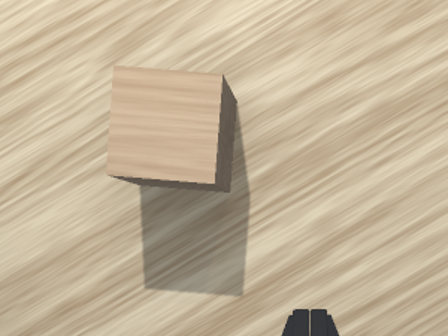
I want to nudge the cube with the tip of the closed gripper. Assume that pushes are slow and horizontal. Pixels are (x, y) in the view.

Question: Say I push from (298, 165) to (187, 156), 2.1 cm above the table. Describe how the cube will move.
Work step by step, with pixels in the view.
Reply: In the view, it goes mostly left.
The center of mass is at (177, 134).
The push's line passes below the center of mass.
Pushing left, below the center of mass, turns it clockwise.
Answer: It slides, and turns clockwise by about 25° (seen from above).
